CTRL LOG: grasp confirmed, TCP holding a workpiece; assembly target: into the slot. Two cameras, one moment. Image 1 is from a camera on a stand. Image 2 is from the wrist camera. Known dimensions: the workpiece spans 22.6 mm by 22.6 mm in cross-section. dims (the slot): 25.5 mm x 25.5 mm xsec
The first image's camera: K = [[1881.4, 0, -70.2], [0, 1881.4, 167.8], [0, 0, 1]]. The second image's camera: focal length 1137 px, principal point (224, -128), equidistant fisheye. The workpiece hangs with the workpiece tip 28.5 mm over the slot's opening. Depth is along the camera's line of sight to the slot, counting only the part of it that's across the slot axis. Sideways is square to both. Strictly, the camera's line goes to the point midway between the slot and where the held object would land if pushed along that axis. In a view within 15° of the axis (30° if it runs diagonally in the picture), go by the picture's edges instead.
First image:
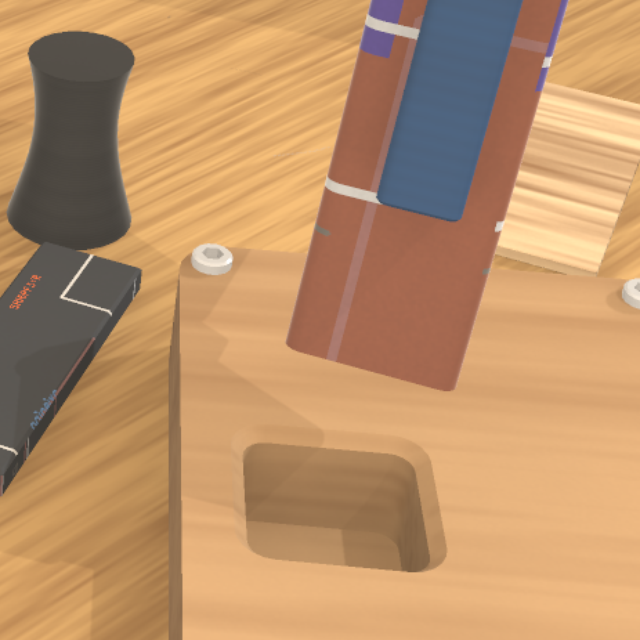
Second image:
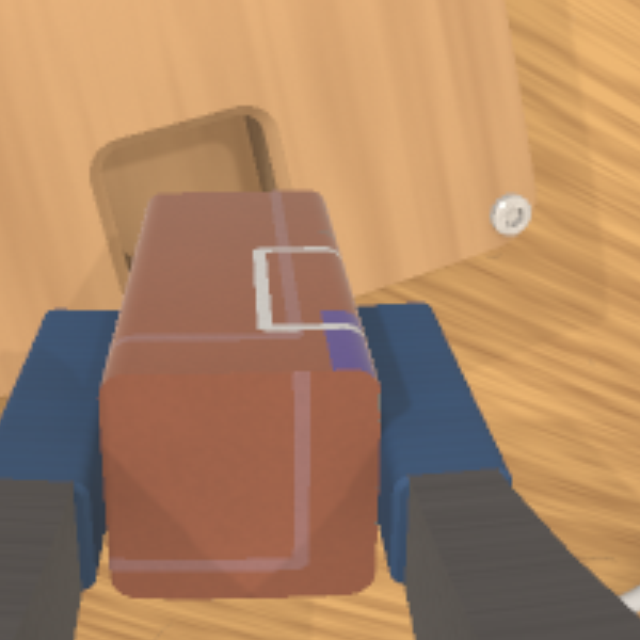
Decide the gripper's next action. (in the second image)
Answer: Swing the workpiece's back end 9° to the right and 9° away from the viewer, pivoting on its tip. Roll it 12° anticlockwise, as seen from its back end. Move the workpiece 1.5 mm away from the viewer. Then guide it straight in.
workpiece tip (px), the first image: (375, 337)
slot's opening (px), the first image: (335, 494)
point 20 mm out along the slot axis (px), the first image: (355, 385)
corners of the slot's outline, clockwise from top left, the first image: (243, 430), (414, 445), (435, 564), (249, 547)
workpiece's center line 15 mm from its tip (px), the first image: (402, 237)
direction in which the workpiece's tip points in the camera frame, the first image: [-0.15, 0.92, 0.36]
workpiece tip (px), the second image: (237, 275)
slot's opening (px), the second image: (199, 212)
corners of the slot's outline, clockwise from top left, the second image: (97, 157), (261, 112), (296, 261), (138, 306)
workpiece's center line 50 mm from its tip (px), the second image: (240, 464)
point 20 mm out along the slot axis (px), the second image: (226, 261)
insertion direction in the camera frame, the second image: [-0.20, -0.05, 0.98]
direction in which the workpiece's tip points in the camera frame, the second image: [0.01, 0.01, 1.00]
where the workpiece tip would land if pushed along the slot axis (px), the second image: (197, 202)
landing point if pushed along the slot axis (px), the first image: (345, 495)
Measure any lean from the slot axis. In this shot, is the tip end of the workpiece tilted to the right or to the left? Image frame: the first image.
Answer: It's tilted to the left.
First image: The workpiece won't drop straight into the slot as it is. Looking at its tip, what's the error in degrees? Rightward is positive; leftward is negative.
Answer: -4°
